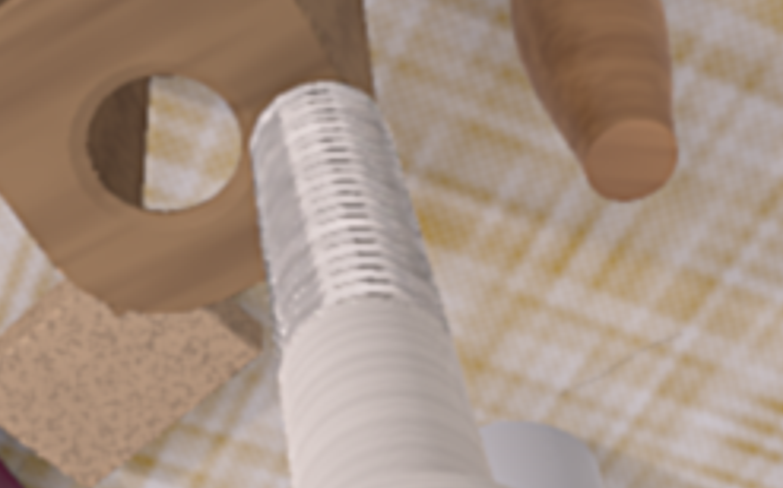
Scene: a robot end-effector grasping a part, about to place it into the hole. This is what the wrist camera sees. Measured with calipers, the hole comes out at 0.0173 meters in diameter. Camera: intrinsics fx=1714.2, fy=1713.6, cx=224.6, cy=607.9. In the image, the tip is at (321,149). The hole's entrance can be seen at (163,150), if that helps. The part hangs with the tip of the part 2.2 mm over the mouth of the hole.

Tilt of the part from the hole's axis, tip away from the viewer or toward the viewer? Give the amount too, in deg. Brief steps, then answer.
If it were straight, the part would be seen about 30° from end-on
It's seen about 23° from end-on
Its rear end leans 30 - 23 = 7° toward the viewer, so its tip points away from the viewer
=> Away, 7°

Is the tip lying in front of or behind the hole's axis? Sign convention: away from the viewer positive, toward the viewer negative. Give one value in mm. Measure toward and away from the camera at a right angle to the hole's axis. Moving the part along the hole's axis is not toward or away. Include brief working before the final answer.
Tip at (321,149), hole at (163,150)
Gap along the axis ≈ 2.2 mm
Pushed straight in, it lands at (320,139)
Its miss has a component of 8.3 px toward the viewer
Scale that way ≈ 8.09 px/mm
Offset = 8.3 / 8.09 = 1.0 mm
=> -1.0

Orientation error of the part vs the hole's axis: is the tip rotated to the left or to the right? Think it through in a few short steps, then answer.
Tip at (321,149)
50 mm back along its center line: (369,379)
If it were straight, that would be at (343,442)
The difference has a component of 23.4 px to the right
At about 11.4 px/mm, that's 23.4 / 11.4 = 2.1 mm
Its rear end leans asin(2.1 / 50) = 2° that way, so its tip points to the left
=> Left

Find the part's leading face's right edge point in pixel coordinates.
(387,147)

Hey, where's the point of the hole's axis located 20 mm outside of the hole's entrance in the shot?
(158,251)

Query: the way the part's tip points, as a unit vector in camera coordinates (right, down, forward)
[-0.04, -0.61, 0.79]

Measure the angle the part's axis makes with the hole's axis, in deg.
8°
